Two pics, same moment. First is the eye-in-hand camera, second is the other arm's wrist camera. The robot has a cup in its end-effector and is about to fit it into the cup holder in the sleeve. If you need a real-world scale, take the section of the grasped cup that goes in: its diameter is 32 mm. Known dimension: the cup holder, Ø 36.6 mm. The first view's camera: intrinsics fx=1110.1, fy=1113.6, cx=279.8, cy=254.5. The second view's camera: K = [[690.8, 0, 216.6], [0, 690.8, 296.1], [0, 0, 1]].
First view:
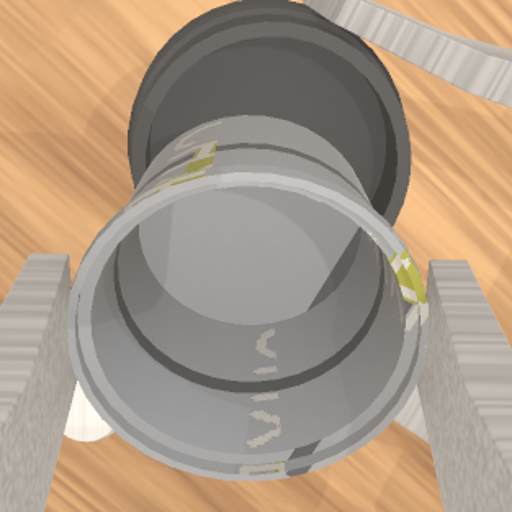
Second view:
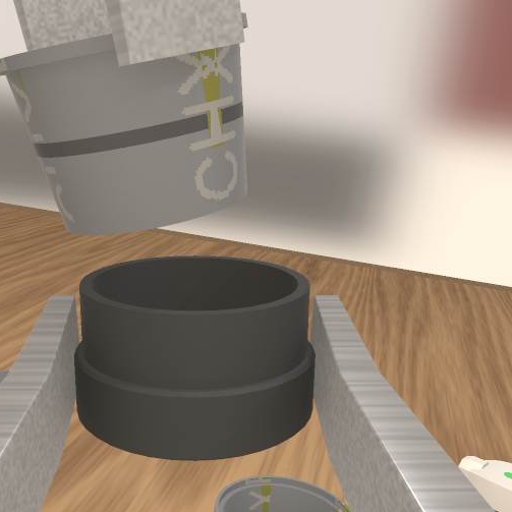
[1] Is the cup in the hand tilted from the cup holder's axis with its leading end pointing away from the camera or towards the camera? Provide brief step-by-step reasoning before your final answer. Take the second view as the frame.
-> If it were straight, the cup would be seen about 81° from end-on
It's seen about 79° from end-on
Its rear end leans 81 - 79 = 2° towards the camera, so its leading end points away from the camera
=> away

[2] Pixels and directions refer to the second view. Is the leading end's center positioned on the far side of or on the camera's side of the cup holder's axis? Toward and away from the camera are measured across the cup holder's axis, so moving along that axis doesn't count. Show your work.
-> The second view: leading end at (157, 207), cup holder at (195, 280)
The first view: leading end at (250, 226), cup holder at (272, 164)
Let g be the gap along the axis, d the offset away from the second view's camera, and s the offset to the right in the second view
s ≈ -6.6 mm
In the second view it looks 12.8 mm out along the axis: 0.97 g + 0.25 d + 0.01 s = 12.8
In the first view it looks -4.8 mm across the axis (right is positive): -0.78 d + 0.62 s = -4.8
Solving: g = 13.0 mm, d = 0.9 mm
=> far side

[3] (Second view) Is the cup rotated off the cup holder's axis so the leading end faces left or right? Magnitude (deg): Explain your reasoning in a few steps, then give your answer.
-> Leading end at (157, 207)
20 mm back along its center line: (131, 89)
If it were straight, that would be at (155, 87)
The difference has a component of 23.3 px left
At about 6.08 px/mm, that's 23.3 / 6.08 = 3.8 mm
Its rear end leans asin(3.8 / 20) = 11° that way, so its leading end points right
=> 11° right

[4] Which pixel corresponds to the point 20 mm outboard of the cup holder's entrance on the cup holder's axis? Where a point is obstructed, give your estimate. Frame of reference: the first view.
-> (280, 198)

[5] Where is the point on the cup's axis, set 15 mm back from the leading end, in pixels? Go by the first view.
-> (249, 281)

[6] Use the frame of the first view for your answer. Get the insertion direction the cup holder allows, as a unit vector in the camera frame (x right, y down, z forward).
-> [-0.06, -0.29, 0.95]

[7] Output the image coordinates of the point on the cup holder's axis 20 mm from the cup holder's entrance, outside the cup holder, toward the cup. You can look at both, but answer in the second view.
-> (195, 167)

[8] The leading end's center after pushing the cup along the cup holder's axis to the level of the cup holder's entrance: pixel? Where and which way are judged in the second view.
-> (158, 279)

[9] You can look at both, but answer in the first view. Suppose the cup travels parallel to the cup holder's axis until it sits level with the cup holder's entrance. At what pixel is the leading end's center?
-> (247, 202)

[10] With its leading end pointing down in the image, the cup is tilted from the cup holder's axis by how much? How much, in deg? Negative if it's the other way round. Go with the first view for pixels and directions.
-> -11

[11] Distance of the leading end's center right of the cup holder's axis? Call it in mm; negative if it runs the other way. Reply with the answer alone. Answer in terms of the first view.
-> -3.6
